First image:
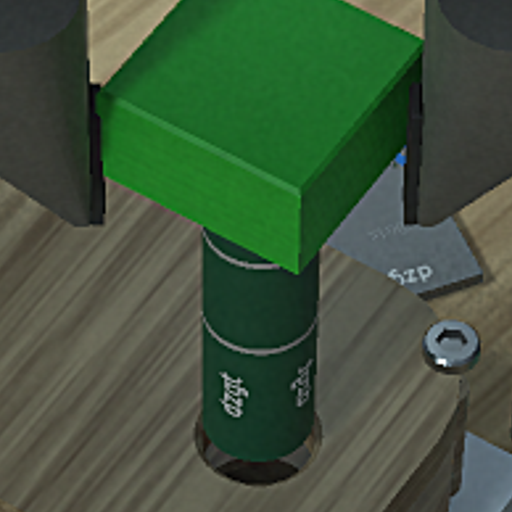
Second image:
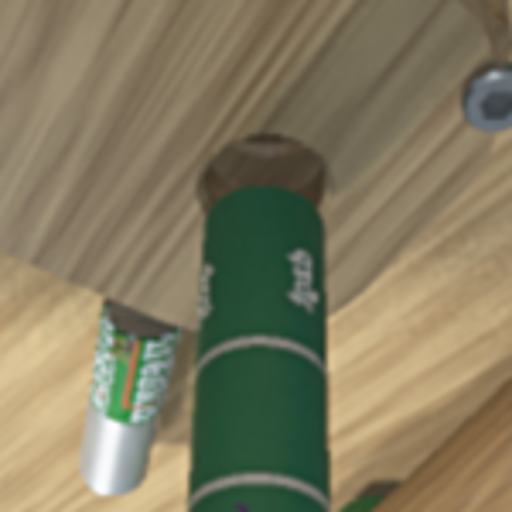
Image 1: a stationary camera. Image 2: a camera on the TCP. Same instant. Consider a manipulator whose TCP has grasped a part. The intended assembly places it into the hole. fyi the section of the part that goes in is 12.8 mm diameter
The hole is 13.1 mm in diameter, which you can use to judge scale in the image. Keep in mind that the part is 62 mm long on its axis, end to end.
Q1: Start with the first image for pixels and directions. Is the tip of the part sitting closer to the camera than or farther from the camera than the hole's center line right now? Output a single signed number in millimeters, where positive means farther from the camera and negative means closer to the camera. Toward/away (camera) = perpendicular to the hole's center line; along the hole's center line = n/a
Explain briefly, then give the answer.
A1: The first image: tip at (257, 425), hole at (258, 434)
The second image: tip at (264, 220), hole at (265, 191)
Let g be the gap along the axis, d the offset away from the first image's camera, and s the offset to the right in the first image
s ≈ -0.1 mm
In the first image it looks 1.0 mm out along the axis: 0.59 g + 0.8 d = 1.0
In the second image it looks 3.0 mm out along the axis: 0.66 g - 0.75 d - 0.01 s = 3.0
Solving: g = 3.2 mm, d = -1.1 mm
=> -1.1
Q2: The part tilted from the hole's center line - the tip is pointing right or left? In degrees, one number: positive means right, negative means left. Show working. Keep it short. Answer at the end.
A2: Tip at (257, 425)
50 mm back along its center line: (262, 139)
If it were straight, that would be at (262, 139)
The difference has a component of 0.0 px right
At about 9.6 px/mm, that's 0.0 / 9.6 = 0.0 mm
Its rear end leans asin(0.0 / 50) = 0° that way
=> 0
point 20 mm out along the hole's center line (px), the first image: (260, 326)
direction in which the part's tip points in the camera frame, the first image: [-0.01, 0.56, 0.83]
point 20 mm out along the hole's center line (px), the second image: (262, 335)
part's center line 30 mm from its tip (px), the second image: (260, 455)
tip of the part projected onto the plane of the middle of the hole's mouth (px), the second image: (264, 199)
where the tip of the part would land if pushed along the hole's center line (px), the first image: (257, 442)
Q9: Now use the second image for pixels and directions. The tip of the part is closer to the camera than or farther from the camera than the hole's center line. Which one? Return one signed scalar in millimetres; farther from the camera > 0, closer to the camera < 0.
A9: 1.1
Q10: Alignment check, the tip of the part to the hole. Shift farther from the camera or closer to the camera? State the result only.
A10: closer
